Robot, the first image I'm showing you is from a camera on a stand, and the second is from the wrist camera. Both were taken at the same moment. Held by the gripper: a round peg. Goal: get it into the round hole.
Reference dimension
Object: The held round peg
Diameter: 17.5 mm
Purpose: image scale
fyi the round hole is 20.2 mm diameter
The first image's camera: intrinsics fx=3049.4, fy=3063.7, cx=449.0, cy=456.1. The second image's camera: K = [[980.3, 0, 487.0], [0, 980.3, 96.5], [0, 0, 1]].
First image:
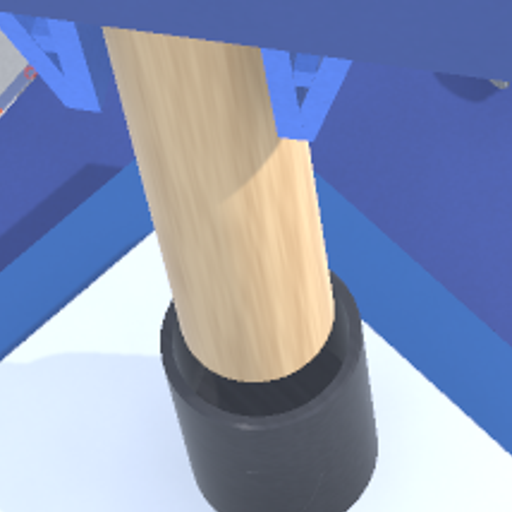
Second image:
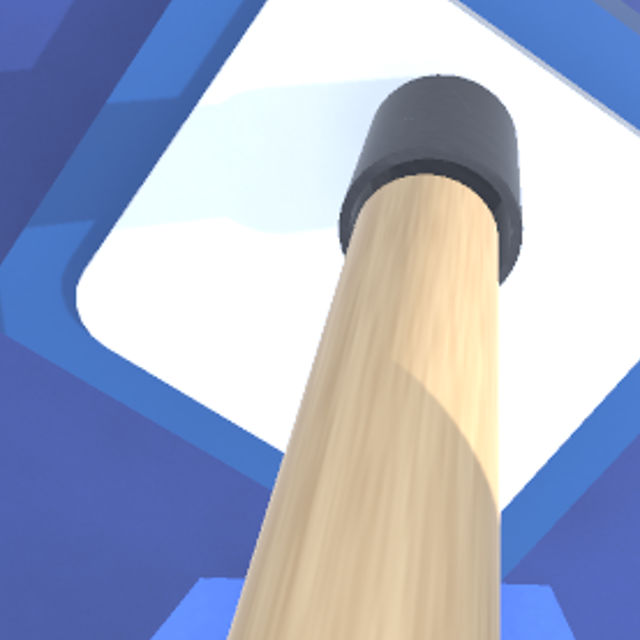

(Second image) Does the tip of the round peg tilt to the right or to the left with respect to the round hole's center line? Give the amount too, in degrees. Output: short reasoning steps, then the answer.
Tip at [426, 241]
50 mm back along its center line: [379, 556]
If it were straight, that would be at [379, 553]
The difference has a component of 0.4 px to the right
At about 13.85 px/mm, that's 0.4 / 13.85 = 0.0 mm
Its rear end leans asin(0.0 / 50) = 0° that way
Answer: 0 degrees
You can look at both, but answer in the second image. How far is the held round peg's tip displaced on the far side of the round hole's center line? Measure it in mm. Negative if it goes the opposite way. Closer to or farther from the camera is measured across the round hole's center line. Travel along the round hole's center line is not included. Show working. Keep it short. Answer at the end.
The second image: tip at [426, 241], round hole at [430, 233]
The first image: tip at [256, 312], round hole at [260, 335]
Let g be the gap along the axis, d the offset away from the second image's camera, and s the offset to the right in the second image
s ≈ -0.4 mm
In the second image it looks 0.9 mm out along the axis: 0.44 g + 0.9 d = 0.9
In the first image it looks 2.7 mm out along the axis: 0.46 g - 0.77 d - 0.44 s = 2.7
Solving: g = 3.9 mm, d = -0.9 mm
Answer: -0.9
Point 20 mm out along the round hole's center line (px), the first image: [243, 251]
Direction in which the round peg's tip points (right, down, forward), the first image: [0.04, 0.41, 0.91]
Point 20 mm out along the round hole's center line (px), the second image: [418, 318]
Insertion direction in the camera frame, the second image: [0.01, -0.31, 0.95]
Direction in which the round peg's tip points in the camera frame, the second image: [0.01, -0.32, 0.95]
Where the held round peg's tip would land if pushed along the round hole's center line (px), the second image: [428, 226]
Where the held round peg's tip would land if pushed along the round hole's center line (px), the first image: [260, 328]
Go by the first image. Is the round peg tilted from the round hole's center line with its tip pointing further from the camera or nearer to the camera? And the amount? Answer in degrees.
0 degrees
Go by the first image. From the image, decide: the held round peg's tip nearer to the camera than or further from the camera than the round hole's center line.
Further
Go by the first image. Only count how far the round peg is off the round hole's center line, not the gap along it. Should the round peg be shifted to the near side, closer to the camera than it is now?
Yes
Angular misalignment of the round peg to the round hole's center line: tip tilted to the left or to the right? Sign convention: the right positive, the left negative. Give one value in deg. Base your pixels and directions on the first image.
0
